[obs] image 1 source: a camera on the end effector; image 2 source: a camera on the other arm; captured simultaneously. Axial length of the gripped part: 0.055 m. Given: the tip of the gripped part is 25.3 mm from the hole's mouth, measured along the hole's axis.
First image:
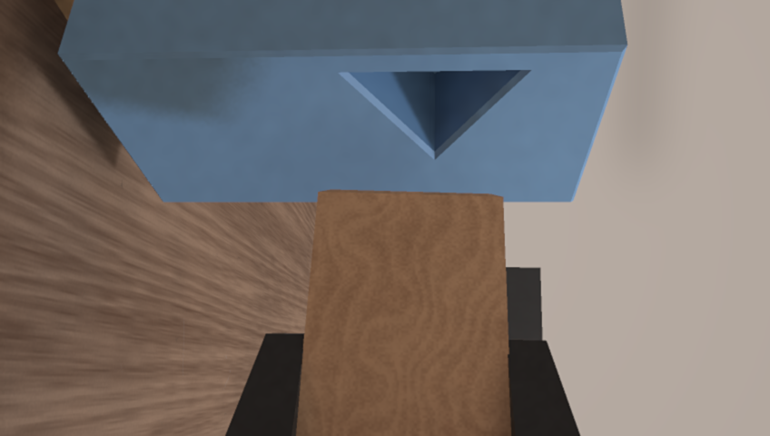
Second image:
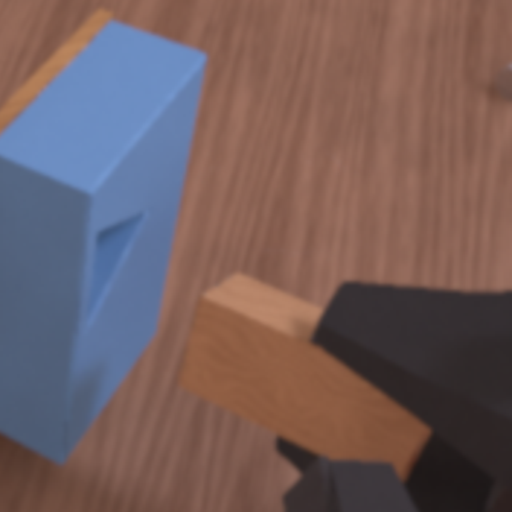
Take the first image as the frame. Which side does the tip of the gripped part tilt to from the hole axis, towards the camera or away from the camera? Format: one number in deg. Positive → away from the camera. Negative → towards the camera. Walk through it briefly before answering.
If it were straight, the gripped part would be seen about 62° from end-on
It's seen about 63° from end-on
Its tail end leans 63 - 62 = 1° away from the camera, so its tip points towards the camera
=> -1

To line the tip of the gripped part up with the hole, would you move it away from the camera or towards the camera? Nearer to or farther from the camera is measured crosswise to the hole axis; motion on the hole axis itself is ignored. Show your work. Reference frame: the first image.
The first image: tip at (409, 212), hole at (434, 104)
The second image: tip at (202, 316), hole at (112, 259)
Let g be the gap along the axis, d the offset away from the first image's camera, and s the offset to the right in the first image
s ≈ -4.4 mm
In the first image it looks 19.8 mm out along the axis: 0.81 g + 0.59 d + 0.01 s = 19.8
In the second image it looks 3.8 mm across the axis (down is positive): -0.73 d - 0.68 s = 3.8
Solving: g = 25.3 mm, d = -1.1 mm
=> Away

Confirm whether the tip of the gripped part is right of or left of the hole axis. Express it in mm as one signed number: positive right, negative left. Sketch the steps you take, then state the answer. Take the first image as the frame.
Tip at (409, 212), hole at (434, 104)
Gap along the axis ≈ 25.3 mm
Pushed straight in, it lands at (412, 101)
Its miss has a component of 22.0 px left
Scale that way ≈ 4.95 px/mm
Offset = 22.0 / 4.95 = 4.4 mm
=> -4.4

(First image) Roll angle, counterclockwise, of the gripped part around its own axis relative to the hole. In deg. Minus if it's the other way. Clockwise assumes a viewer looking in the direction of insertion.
-3
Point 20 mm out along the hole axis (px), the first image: (433, 190)
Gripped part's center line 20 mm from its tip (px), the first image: (406, 315)
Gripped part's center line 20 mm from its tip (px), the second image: (281, 352)
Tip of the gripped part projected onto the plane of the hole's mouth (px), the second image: (108, 274)
